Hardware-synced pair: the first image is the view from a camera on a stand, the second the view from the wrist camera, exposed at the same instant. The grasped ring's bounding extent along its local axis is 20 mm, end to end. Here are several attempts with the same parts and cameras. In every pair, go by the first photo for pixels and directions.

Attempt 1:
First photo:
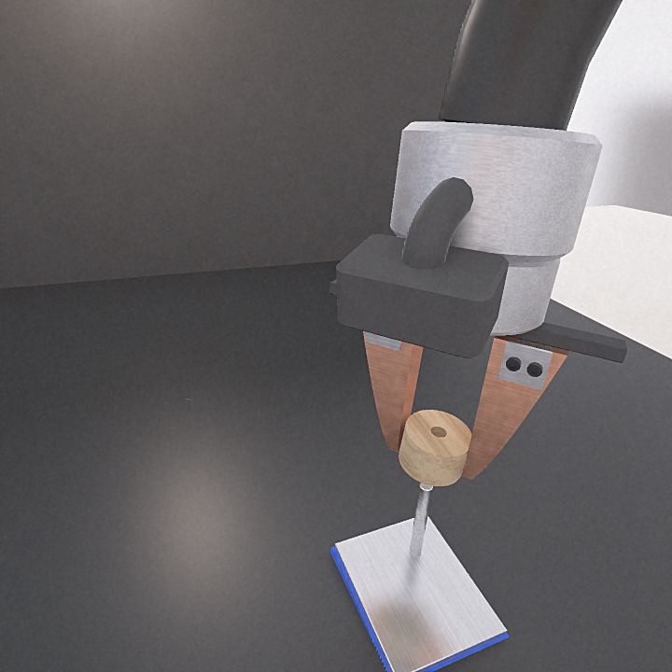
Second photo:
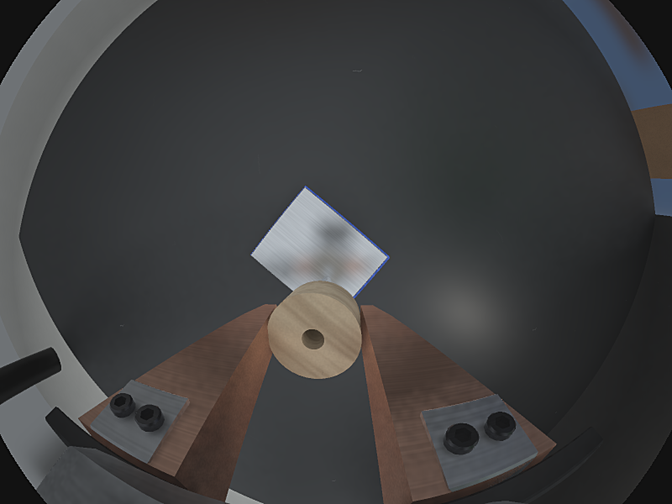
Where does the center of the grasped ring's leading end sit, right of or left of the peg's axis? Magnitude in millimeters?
0 mm
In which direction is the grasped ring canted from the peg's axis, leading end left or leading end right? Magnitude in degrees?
left, 5°
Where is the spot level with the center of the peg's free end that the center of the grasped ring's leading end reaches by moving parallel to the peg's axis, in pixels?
x=426, y=483
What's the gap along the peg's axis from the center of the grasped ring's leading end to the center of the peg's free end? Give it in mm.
16 mm

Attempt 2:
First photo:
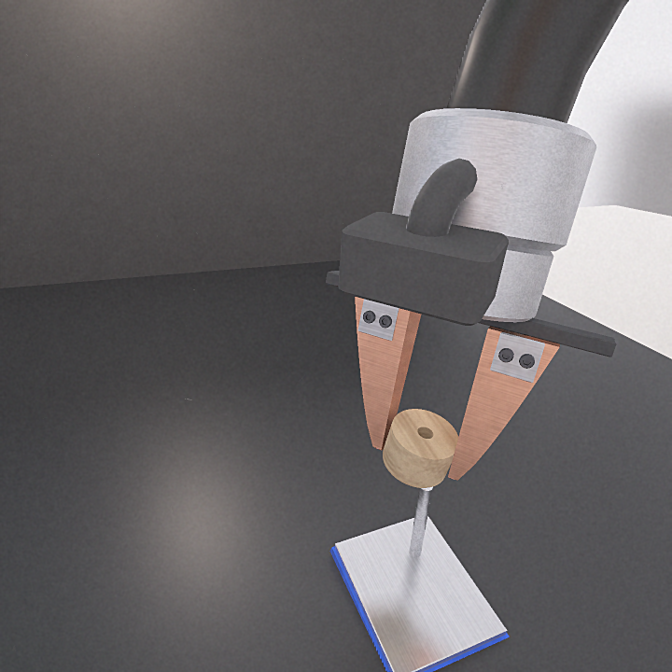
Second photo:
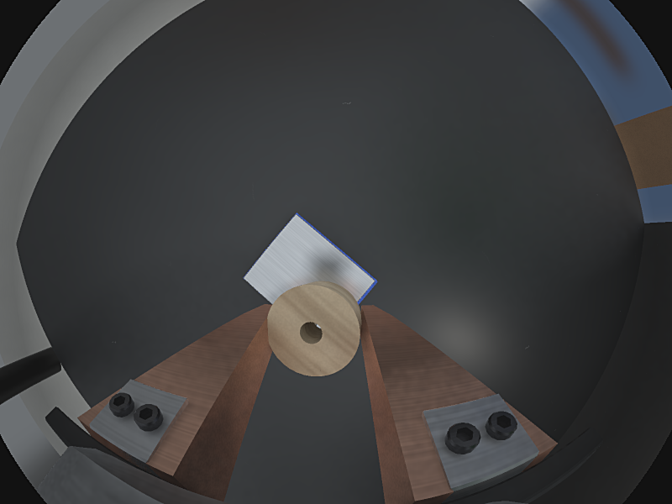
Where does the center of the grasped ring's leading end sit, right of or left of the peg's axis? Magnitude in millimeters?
left, 8 mm
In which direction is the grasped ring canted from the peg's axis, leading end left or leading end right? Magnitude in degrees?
left, 9°
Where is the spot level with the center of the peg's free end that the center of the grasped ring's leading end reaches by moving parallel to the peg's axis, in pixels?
x=410, y=488
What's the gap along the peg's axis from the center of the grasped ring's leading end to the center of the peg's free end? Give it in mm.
19 mm

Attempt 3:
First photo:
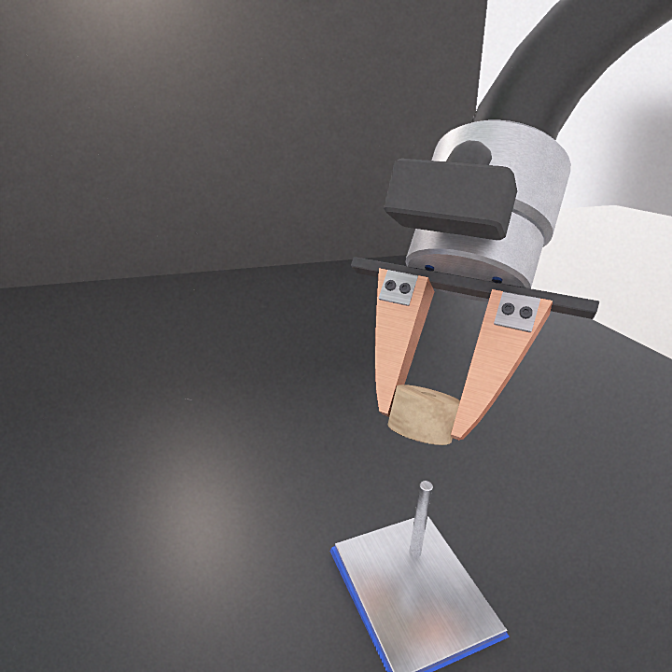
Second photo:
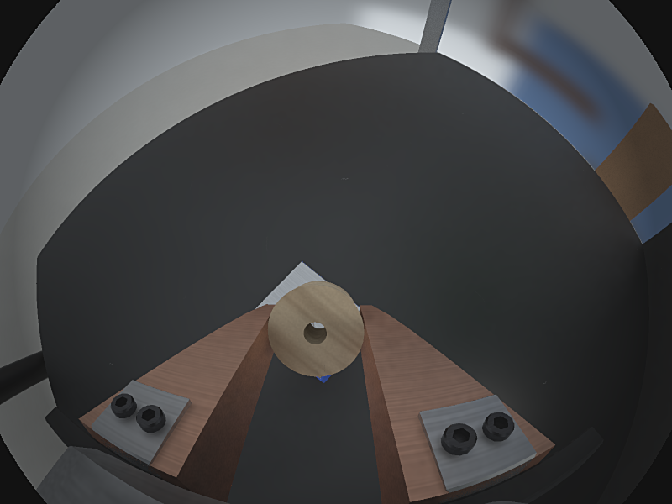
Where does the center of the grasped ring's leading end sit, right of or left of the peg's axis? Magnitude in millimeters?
left, 8 mm
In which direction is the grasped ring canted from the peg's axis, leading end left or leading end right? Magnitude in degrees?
left, 5°
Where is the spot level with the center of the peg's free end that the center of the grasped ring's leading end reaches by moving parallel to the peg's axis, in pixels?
x=413, y=474
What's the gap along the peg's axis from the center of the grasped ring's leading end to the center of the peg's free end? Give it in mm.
29 mm
